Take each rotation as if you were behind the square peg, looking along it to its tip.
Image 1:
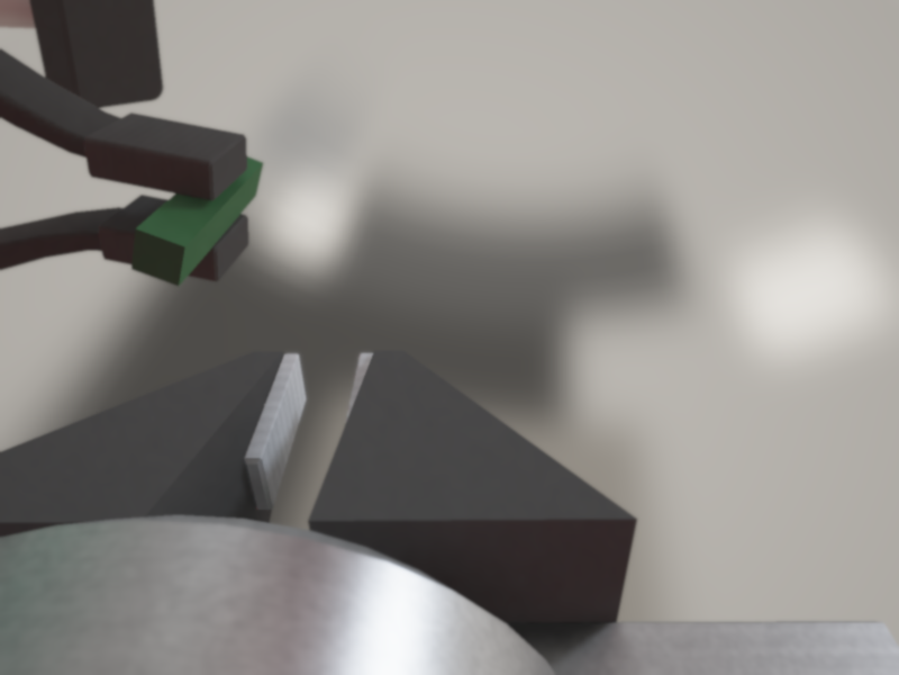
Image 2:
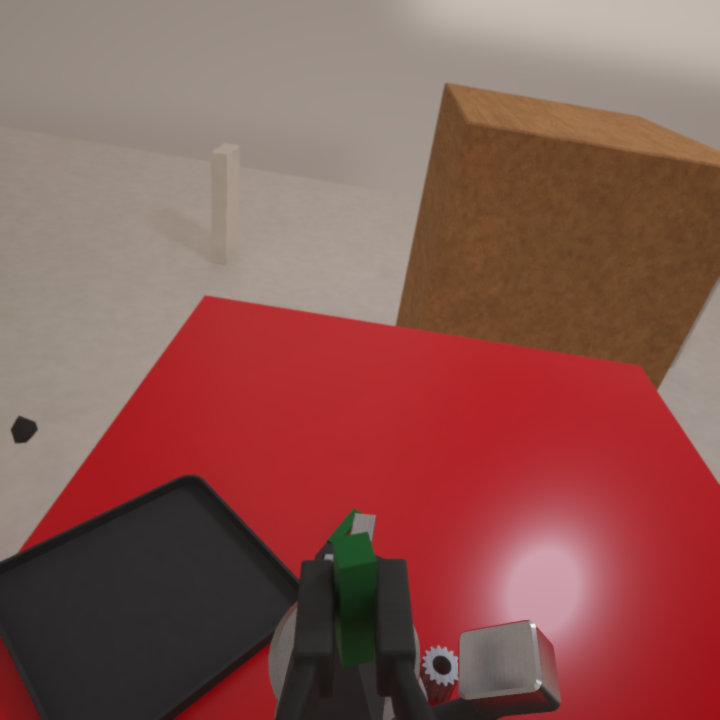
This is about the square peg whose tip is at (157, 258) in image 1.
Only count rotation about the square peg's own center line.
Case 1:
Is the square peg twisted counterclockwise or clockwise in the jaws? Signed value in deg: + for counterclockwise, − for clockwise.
12
